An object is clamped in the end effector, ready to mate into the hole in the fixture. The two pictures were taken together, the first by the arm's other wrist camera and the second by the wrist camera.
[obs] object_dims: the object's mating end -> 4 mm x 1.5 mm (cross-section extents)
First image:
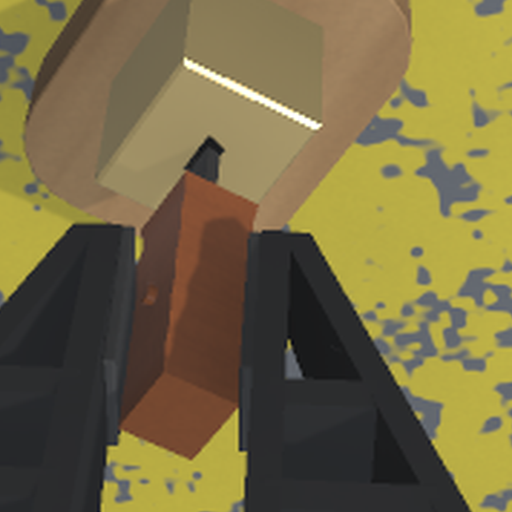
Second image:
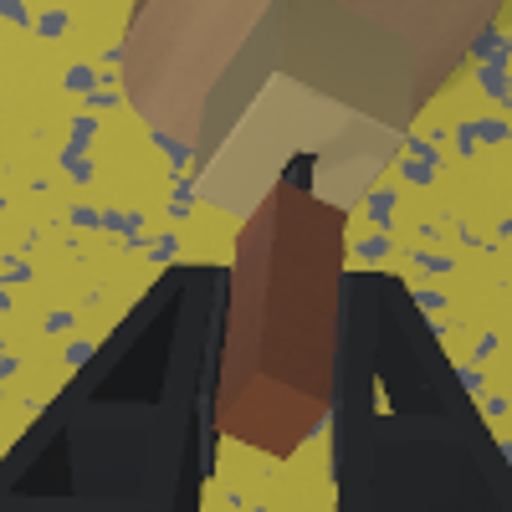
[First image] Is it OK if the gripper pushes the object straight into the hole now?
Yes. It's lined up and straight, so slide it straight in.
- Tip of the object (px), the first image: (205, 161)
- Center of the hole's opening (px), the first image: (205, 157)
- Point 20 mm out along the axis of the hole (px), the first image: (190, 311)
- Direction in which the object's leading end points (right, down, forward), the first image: [0.05, -0.55, 0.84]
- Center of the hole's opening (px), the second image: (297, 168)
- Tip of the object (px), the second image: (296, 172)
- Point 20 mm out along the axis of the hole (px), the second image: (281, 316)
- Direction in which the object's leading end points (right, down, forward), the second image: [0.04, -0.55, 0.84]
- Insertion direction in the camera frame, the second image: [0.05, -0.55, 0.83]
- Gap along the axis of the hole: 0.6 mm
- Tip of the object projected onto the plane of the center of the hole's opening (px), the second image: (296, 168)
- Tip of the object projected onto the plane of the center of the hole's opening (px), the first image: (205, 157)
